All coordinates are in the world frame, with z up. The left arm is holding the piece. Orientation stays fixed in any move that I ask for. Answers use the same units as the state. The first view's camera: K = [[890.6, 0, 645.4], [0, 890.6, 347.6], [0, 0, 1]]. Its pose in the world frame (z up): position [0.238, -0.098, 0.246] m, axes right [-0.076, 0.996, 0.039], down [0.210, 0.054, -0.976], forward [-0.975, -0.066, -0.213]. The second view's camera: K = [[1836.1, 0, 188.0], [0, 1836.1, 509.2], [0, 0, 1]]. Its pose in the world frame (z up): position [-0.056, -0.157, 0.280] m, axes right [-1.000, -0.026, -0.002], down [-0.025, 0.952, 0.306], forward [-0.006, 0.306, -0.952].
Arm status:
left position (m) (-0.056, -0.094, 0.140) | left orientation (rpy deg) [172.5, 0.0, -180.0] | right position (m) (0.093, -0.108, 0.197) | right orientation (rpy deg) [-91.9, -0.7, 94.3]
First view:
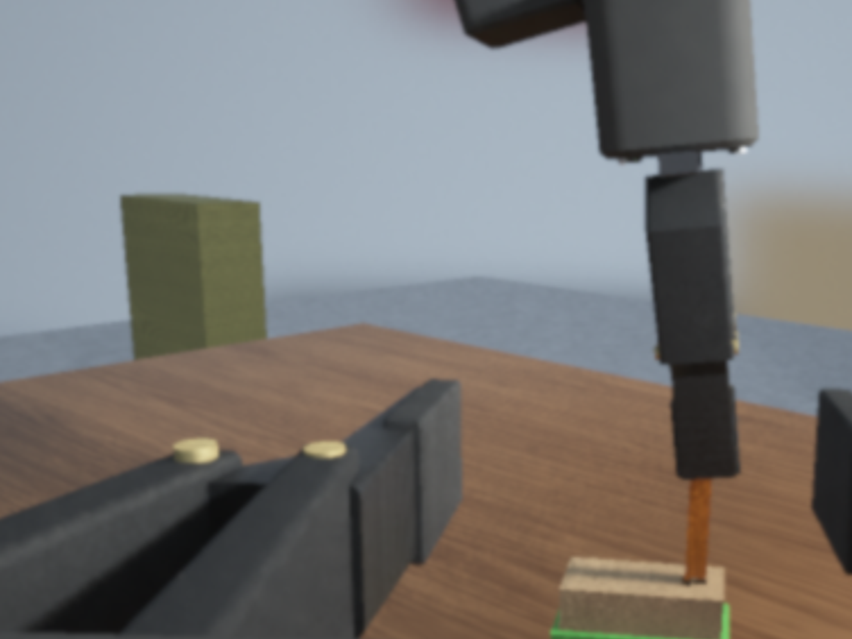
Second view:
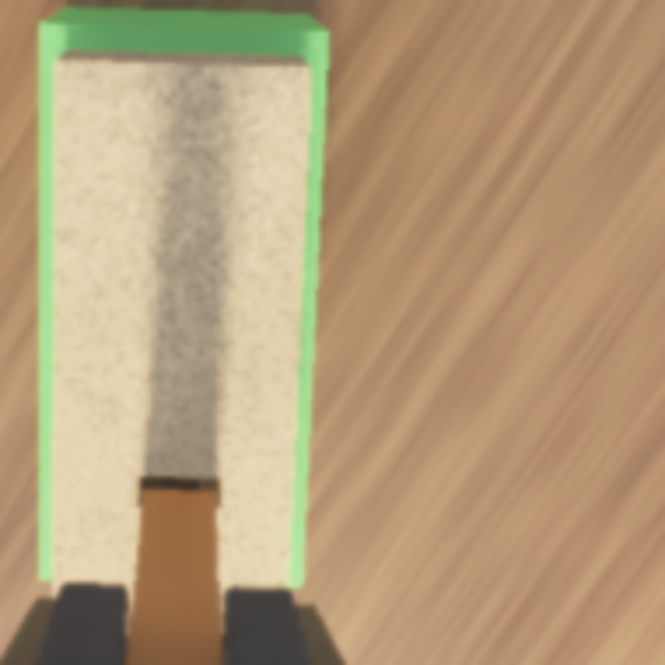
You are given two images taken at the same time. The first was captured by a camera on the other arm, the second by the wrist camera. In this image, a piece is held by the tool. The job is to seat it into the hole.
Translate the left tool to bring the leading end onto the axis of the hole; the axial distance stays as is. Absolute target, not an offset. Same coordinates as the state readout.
(-0.056, -0.094, 0.140)
